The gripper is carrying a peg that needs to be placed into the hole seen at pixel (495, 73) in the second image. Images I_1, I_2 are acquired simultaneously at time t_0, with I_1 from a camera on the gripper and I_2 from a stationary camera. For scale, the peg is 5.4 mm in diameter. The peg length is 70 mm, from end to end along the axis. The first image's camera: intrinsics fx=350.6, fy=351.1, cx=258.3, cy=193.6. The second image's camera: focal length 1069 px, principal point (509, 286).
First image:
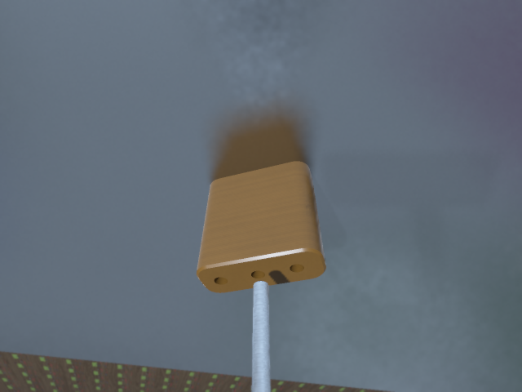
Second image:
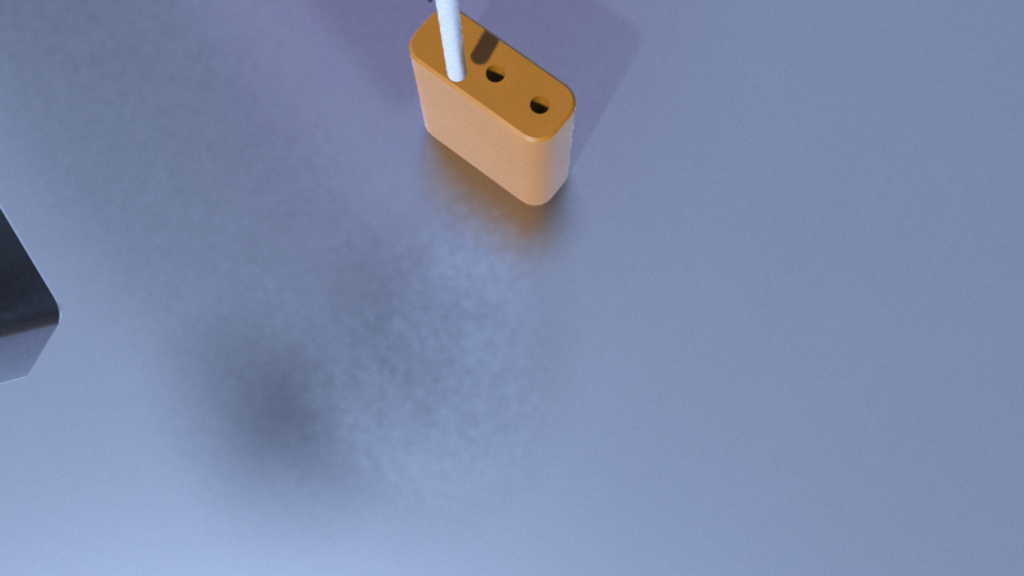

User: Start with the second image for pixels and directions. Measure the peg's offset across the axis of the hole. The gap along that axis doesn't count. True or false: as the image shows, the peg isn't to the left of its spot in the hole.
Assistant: False
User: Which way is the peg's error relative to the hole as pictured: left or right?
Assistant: Left
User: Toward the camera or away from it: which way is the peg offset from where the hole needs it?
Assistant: Toward
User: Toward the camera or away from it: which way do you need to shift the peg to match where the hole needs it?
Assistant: Away
